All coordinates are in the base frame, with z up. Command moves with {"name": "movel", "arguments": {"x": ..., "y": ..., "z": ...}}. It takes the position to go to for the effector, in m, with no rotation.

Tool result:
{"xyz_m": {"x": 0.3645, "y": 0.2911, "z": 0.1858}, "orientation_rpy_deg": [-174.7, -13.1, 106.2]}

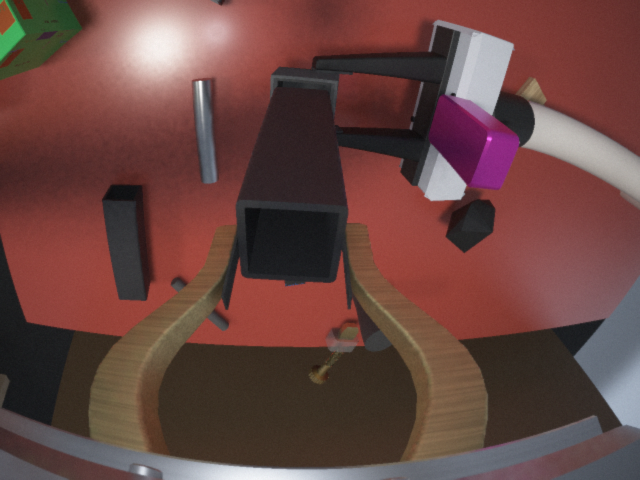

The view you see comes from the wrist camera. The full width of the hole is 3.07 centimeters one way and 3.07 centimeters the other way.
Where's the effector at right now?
{"x": 0.3645, "y": 0.2911, "z": 0.1858}
